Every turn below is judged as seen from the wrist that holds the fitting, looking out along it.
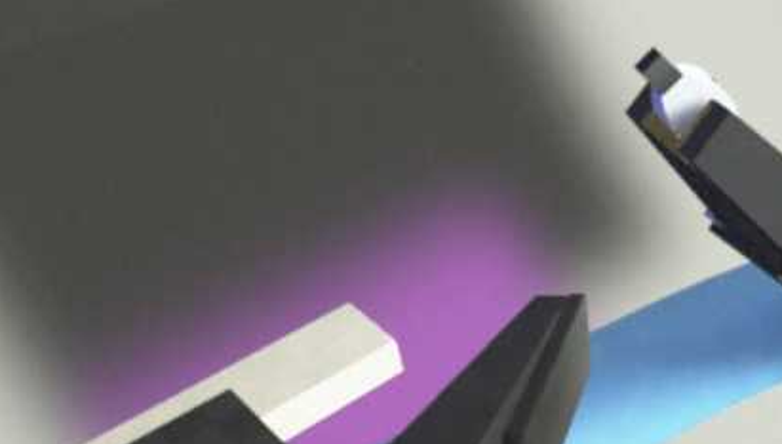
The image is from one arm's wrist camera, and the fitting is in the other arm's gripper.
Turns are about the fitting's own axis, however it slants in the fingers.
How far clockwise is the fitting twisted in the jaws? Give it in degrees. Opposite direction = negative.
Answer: -10
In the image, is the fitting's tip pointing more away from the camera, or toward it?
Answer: Toward
